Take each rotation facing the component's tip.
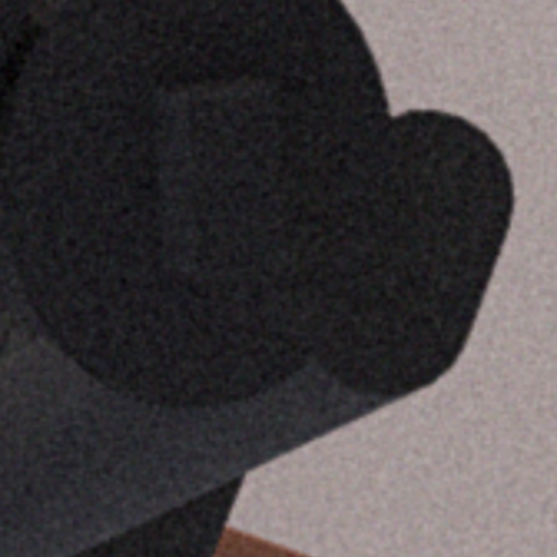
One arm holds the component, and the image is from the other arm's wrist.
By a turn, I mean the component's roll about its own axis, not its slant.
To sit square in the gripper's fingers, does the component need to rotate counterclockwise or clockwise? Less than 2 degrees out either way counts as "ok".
clockwise

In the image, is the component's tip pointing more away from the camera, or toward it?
toward
